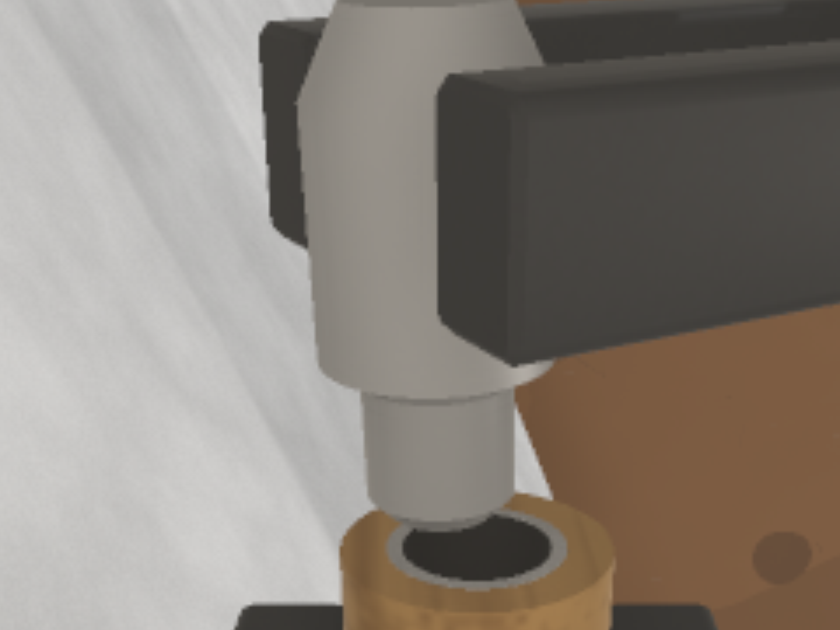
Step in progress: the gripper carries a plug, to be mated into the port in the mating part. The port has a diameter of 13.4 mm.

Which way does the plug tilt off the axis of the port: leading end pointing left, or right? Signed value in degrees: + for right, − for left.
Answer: 1
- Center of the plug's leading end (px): [442, 508]
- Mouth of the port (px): [477, 546]
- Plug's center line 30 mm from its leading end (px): [429, 153]
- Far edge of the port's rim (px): [476, 513]
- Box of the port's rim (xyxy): [402, 513, 552, 581]
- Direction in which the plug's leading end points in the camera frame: [0.02, 0.86, 0.52]
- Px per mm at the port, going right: 11.3
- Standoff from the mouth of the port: 0.004 m
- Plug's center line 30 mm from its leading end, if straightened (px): [439, 152]
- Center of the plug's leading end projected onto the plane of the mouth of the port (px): [442, 544]
